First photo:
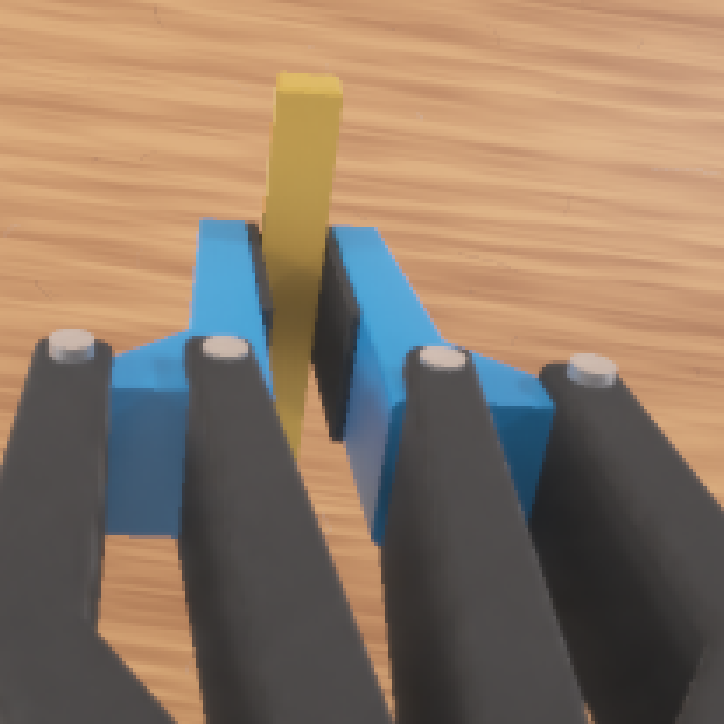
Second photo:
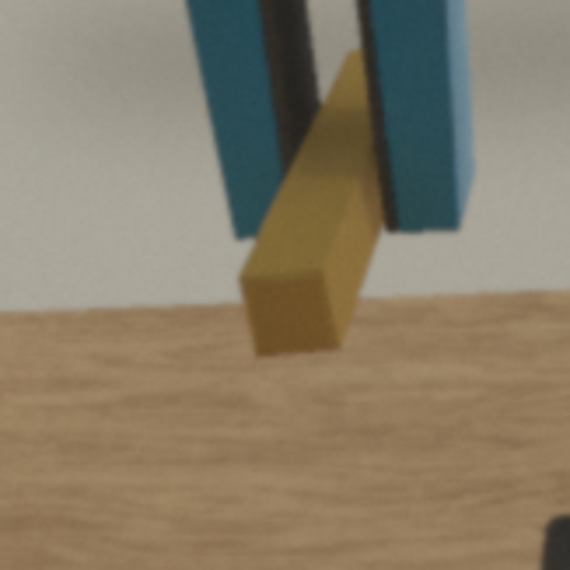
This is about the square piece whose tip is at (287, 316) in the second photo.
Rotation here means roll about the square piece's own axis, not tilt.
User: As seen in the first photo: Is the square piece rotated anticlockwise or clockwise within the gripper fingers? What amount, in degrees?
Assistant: Clockwise, 5 deg
